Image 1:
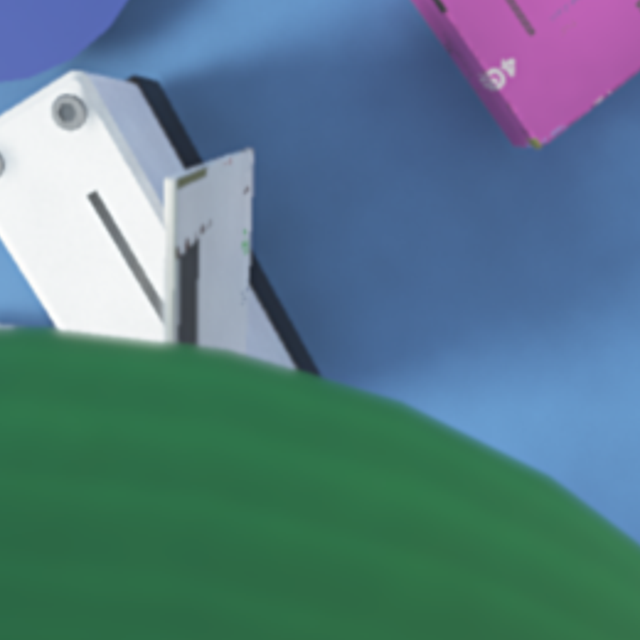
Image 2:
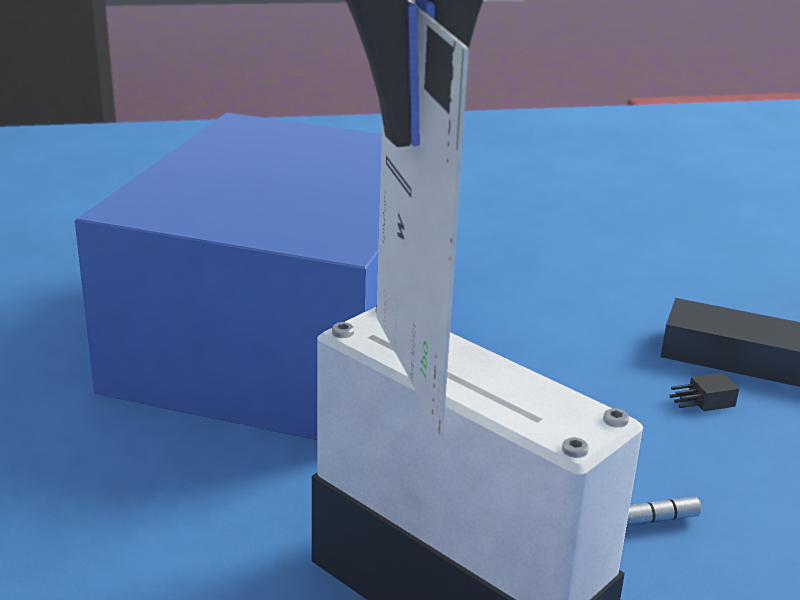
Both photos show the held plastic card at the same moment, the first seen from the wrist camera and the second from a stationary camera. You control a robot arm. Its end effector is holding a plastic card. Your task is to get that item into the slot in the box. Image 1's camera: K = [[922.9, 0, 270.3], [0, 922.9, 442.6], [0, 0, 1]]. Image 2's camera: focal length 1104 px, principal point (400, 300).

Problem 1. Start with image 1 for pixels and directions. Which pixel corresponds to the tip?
(244, 314)

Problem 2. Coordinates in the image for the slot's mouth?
(174, 332)

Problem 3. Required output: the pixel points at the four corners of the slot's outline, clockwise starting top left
(85, 196), (96, 189), (255, 457), (244, 462)

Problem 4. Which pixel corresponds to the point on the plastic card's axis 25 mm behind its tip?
(232, 348)

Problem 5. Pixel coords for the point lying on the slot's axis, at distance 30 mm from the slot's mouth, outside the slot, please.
(144, 375)

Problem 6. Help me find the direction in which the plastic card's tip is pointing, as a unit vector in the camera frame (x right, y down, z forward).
[0.05, -0.33, 0.94]

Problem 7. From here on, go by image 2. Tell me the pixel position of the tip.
(407, 371)

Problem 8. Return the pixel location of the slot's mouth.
(450, 376)

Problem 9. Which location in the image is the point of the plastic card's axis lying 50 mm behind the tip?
(415, 177)

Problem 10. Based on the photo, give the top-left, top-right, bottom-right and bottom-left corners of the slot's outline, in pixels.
(367, 337), (373, 334), (542, 419), (537, 422)

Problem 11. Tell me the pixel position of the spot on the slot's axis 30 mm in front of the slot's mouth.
(457, 268)

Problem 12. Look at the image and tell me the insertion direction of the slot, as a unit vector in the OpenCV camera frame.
[-0.04, 0.88, 0.47]

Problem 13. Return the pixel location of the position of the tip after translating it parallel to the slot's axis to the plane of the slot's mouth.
(406, 393)

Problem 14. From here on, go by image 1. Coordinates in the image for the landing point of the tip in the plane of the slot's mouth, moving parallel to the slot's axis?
(247, 307)

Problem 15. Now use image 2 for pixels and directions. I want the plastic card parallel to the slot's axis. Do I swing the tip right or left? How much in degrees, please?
0 degrees

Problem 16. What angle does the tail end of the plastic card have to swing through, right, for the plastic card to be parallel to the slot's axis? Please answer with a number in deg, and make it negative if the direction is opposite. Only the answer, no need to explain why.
0

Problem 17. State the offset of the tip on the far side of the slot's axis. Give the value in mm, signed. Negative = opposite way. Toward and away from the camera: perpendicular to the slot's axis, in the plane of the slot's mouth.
-9.0

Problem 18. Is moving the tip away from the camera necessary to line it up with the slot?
yes

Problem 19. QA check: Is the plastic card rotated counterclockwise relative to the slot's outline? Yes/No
No

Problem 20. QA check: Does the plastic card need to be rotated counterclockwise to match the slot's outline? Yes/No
Yes

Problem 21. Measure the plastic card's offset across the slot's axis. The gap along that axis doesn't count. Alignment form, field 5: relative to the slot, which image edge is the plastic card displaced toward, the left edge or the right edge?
Left edge
